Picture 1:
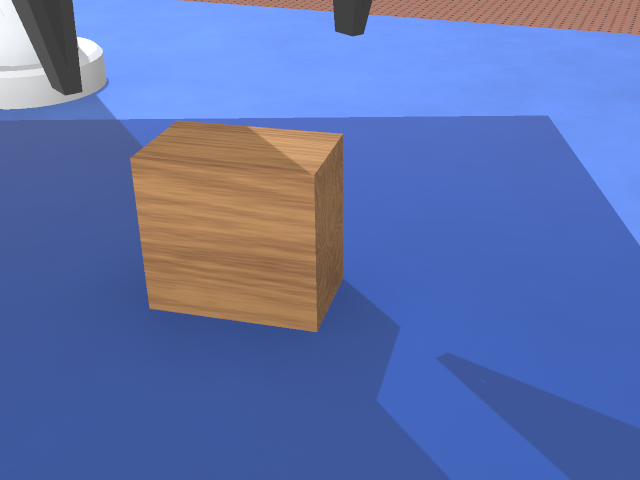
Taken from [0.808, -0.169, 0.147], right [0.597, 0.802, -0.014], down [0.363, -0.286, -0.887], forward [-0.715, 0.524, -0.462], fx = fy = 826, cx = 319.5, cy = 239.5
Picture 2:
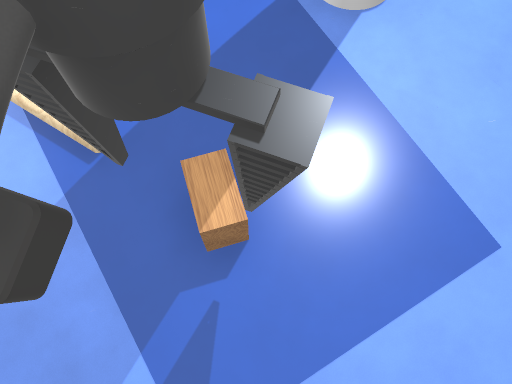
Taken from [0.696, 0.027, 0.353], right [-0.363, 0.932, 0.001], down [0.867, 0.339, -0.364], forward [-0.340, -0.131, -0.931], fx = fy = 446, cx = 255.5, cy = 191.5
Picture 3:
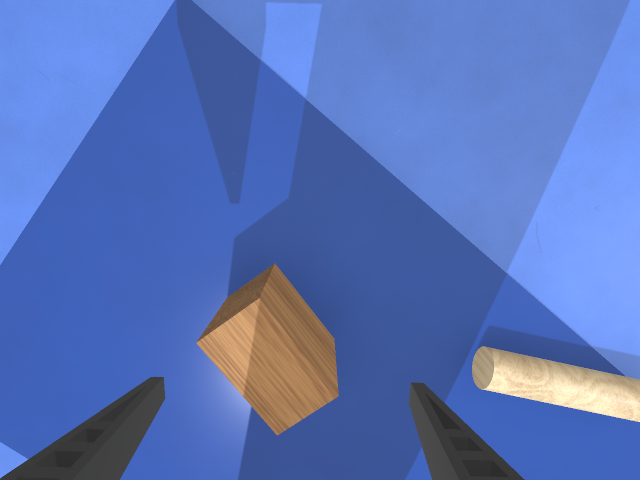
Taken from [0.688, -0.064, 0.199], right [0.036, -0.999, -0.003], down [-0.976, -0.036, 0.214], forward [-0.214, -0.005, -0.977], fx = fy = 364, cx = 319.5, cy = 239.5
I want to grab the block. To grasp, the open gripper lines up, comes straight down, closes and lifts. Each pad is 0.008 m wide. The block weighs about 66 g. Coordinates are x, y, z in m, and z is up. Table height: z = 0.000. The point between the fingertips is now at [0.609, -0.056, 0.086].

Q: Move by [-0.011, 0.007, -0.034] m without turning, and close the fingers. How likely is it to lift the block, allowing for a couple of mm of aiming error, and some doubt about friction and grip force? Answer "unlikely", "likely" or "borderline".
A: borderline

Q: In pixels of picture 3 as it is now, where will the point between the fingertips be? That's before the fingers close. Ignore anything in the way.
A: [277, 363]

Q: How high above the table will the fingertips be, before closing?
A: 0.052 m

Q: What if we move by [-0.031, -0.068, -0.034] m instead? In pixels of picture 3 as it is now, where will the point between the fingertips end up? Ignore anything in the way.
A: [439, 409]

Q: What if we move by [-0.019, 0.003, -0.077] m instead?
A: [294, 335]
